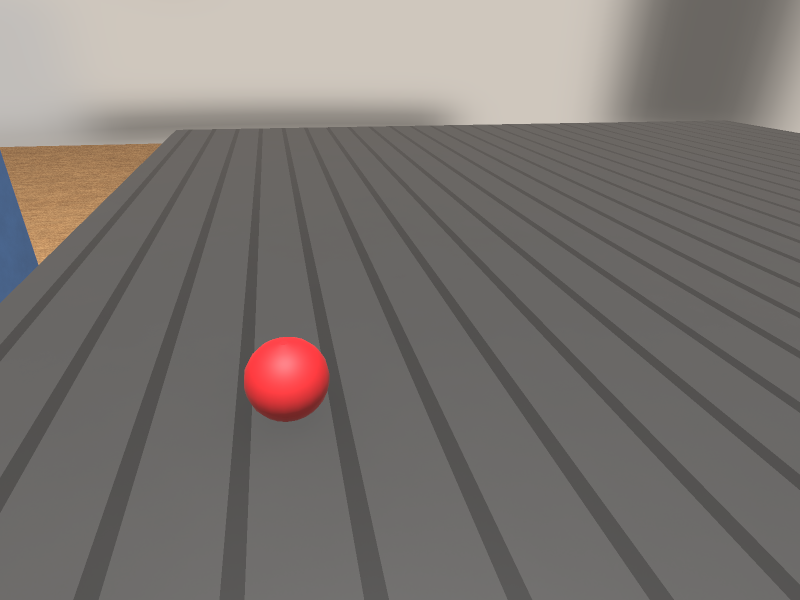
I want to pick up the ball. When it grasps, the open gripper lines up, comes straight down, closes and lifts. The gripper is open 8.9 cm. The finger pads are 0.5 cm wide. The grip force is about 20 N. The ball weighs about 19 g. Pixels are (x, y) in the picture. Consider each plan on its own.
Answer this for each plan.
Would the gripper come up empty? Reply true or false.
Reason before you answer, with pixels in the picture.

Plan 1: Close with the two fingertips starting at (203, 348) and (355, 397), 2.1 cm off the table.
Way in: clear.
The fingers overlap it by 1.8 cm from their tips.
Width at the pads: 3.9 cm
Once gripped, the pads press on it about 10° from head-on.
Weight: about 19 g
Center of mass: (287, 378), 0.0 cm horizontally from the middle of where it's gripped
The pads can hold that.
Answer: false

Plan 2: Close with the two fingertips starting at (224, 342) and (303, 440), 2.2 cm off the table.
Way in: clear.
The fingers overlap it by 1.4 cm from their tips.
They meet a corner or a slope.
That's too steep for friction to hold.
Answer: true

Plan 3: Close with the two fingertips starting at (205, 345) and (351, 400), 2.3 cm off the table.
Way in: clear.
The fingers overlap it by 1.7 cm from their tips.
Width at the pads: 3.8 cm
Once gripped, the pads press on it about 10° from head-on.
Weight: about 19 g
Center of mass: (287, 378), 0.2 cm horizontally from the middle of where it's gripped
The pads can hold that.
Answer: false
